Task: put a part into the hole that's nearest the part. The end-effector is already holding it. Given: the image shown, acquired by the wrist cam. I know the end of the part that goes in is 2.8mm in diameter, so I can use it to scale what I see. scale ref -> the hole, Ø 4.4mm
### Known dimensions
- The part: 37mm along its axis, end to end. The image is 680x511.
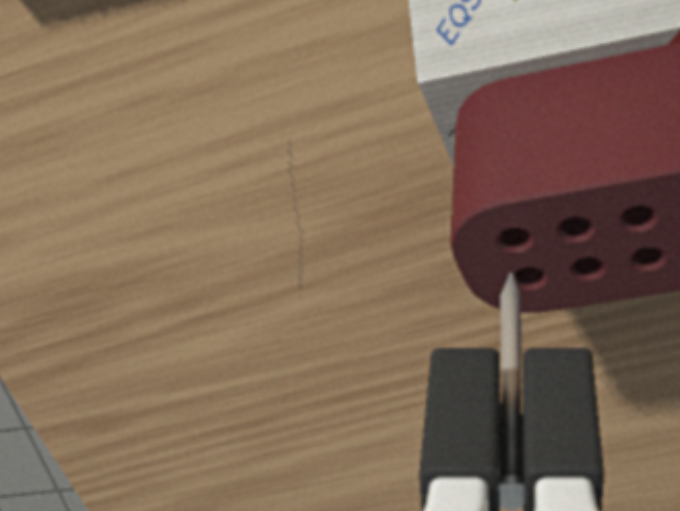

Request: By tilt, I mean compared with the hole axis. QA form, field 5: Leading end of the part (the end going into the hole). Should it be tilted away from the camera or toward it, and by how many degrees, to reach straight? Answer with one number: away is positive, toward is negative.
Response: -4°

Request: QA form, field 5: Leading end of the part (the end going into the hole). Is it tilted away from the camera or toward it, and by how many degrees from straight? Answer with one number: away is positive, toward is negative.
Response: 4°
